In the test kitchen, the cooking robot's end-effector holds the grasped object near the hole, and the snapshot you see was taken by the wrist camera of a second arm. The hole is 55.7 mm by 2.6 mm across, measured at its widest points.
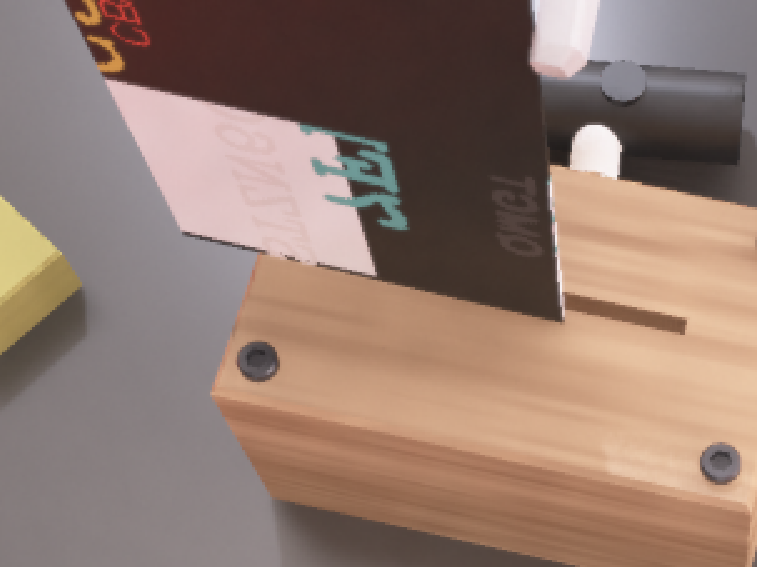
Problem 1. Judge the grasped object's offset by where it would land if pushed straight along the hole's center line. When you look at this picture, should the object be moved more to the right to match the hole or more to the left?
right
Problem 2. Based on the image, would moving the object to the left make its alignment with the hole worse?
Yes
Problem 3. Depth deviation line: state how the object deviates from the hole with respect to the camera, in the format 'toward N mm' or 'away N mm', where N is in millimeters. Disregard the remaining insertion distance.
away 5 mm
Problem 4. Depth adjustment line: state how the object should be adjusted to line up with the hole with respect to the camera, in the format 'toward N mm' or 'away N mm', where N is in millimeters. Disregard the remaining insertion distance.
toward 5 mm
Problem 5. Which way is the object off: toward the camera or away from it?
Away from the camera, 5 mm.
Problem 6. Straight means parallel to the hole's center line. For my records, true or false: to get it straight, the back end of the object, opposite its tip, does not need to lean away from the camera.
False
